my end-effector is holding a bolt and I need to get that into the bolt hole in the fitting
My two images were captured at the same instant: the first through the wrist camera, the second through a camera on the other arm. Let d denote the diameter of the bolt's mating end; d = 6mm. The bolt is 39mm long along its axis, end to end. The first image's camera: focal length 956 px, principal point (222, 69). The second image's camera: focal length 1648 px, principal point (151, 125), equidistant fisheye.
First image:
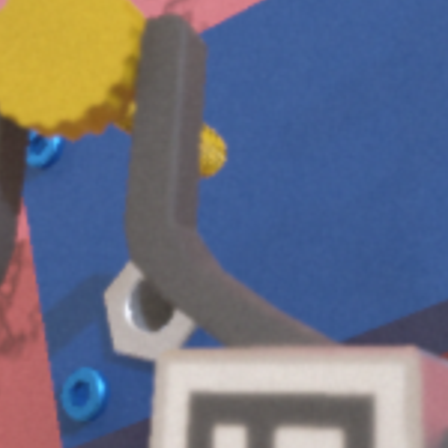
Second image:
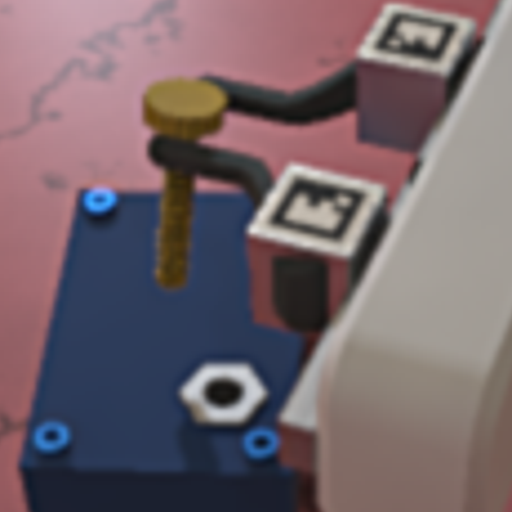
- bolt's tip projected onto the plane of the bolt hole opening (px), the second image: (175, 323)
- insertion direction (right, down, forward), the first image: [0.47, 0.36, 0.81]
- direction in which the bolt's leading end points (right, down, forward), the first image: [0.31, 0.32, 0.90]
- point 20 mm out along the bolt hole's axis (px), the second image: (217, 312)
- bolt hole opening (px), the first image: (150, 303)
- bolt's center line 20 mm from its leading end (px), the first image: (140, 107)
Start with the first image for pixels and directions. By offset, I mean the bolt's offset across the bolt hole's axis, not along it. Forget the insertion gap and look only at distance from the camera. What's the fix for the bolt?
Move it away from the camera.
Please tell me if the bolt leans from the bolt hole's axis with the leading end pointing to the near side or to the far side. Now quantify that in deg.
11° to the far side
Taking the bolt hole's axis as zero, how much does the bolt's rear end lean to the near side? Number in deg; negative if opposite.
+11
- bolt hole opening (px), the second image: (223, 391)
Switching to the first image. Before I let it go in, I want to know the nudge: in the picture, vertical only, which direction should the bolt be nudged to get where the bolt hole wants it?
Down
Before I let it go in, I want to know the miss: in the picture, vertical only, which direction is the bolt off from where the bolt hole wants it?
Up
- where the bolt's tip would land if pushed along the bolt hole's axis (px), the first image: (244, 178)
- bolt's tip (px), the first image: (204, 154)
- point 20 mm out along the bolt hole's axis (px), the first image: (56, 274)
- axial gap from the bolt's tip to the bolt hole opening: 10.7 mm
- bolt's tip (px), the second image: (171, 281)
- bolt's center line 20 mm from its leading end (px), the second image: (178, 189)
